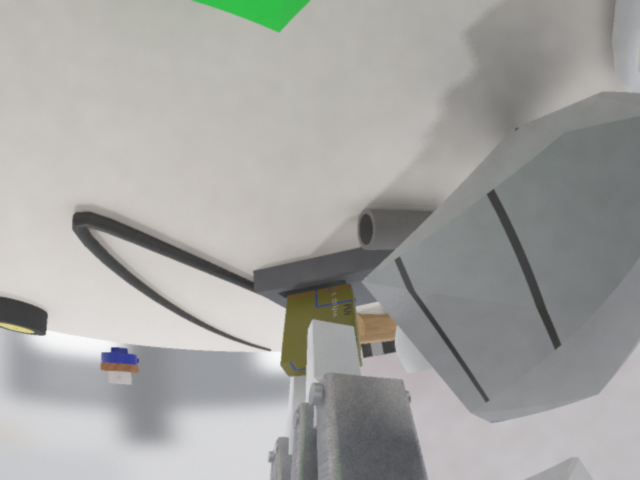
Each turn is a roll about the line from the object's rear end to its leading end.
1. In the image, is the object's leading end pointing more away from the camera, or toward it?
away
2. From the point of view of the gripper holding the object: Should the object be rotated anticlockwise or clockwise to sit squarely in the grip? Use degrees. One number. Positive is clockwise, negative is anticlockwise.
32
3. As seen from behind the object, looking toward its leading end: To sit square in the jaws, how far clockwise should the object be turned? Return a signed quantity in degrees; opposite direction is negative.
32
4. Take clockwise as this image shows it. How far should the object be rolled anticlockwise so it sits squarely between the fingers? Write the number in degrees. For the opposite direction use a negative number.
-32
